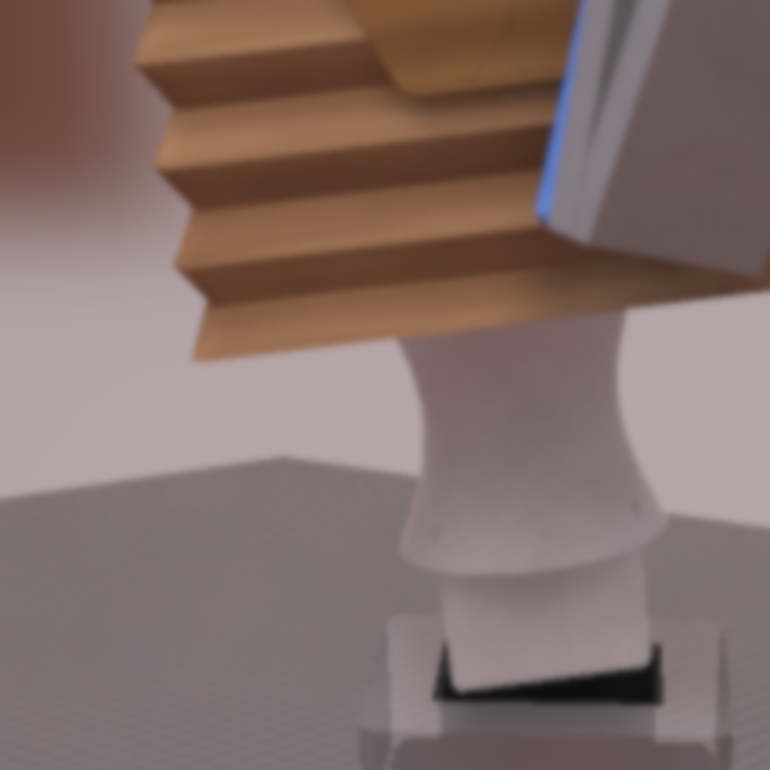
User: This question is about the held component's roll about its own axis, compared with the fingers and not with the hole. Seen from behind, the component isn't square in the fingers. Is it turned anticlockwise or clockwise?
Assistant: clockwise
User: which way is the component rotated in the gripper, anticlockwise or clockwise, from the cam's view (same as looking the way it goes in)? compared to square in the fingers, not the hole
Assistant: clockwise
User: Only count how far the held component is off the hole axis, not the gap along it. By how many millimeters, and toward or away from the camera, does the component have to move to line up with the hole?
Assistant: 1.7 mm away from the camera.
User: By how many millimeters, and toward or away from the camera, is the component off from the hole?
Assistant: 1.7 mm toward the camera.
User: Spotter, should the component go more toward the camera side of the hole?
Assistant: No
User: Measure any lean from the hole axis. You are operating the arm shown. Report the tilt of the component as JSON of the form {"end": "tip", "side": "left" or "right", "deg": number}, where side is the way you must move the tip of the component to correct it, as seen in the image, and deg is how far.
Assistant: {"end": "tip", "side": "left", "deg": 6}
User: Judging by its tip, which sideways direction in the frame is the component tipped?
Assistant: Right
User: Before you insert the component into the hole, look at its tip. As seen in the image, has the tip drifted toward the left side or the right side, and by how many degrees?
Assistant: The right side, 6 degrees
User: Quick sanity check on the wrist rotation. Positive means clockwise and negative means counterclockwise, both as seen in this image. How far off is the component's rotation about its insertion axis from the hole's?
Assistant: -8°
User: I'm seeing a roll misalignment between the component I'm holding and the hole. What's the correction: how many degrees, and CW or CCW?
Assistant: 8° CW
